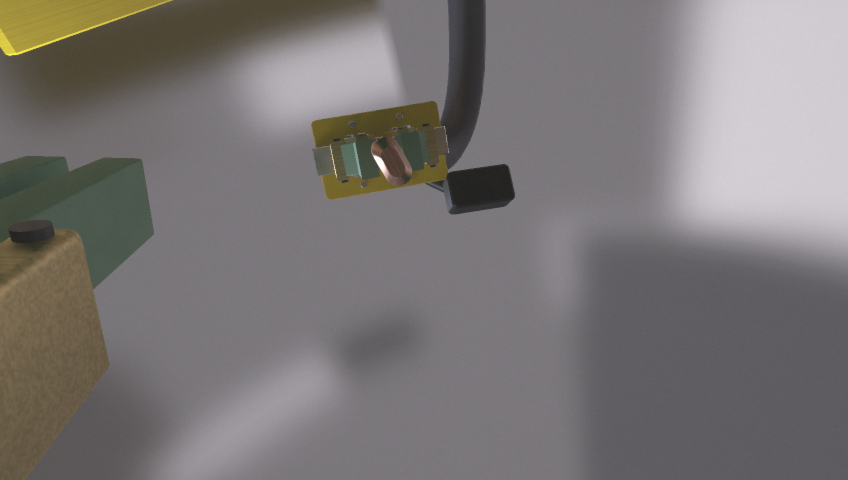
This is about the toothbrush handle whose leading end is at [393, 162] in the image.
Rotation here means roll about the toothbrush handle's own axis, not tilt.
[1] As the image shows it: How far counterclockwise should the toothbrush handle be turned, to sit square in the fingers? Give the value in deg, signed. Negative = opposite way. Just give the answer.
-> -19

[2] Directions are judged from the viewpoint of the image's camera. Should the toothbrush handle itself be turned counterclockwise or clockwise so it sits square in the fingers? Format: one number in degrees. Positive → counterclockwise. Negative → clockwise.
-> -19
